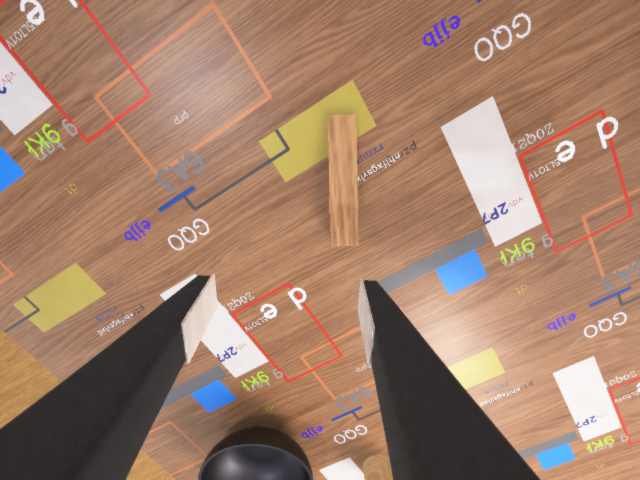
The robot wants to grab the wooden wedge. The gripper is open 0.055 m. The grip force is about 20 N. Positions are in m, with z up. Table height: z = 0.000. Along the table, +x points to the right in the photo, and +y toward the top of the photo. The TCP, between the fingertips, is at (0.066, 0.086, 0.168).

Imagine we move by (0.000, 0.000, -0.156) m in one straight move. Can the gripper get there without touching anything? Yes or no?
No

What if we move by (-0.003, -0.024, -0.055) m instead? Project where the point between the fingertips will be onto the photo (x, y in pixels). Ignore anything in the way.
(291, 279)

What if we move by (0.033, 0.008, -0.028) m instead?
(364, 245)

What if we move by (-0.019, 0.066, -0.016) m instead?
(232, 107)

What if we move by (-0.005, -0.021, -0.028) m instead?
(283, 299)
